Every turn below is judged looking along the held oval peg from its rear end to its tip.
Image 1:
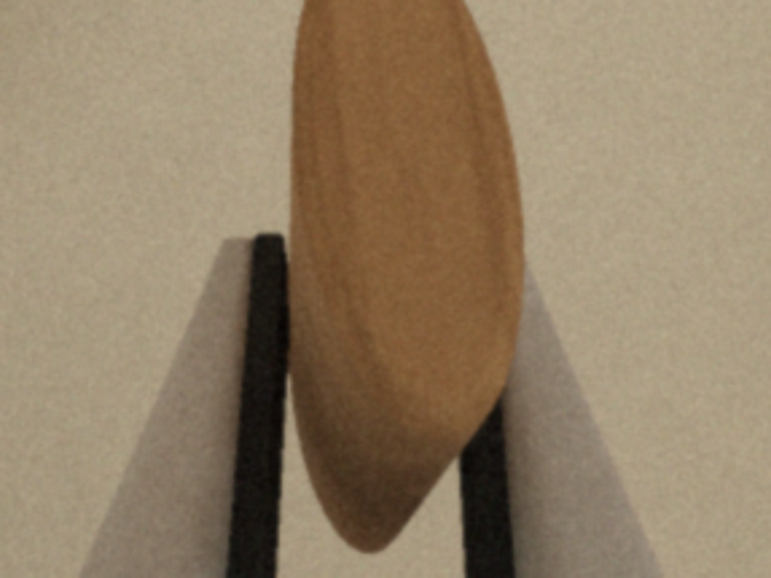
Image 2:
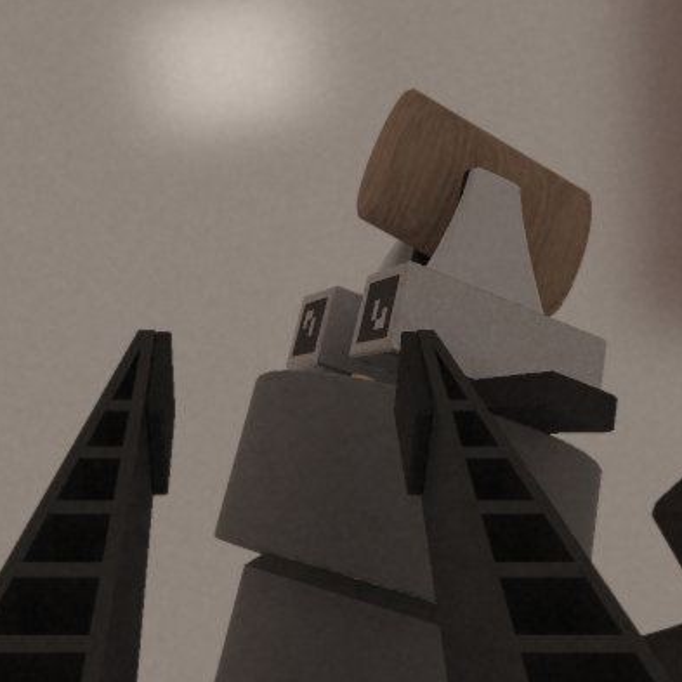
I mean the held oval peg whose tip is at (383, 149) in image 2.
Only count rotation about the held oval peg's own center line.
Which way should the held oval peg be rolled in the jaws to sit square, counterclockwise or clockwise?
Clockwise
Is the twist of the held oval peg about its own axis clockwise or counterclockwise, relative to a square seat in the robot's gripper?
Counterclockwise
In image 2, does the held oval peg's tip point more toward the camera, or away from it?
Toward
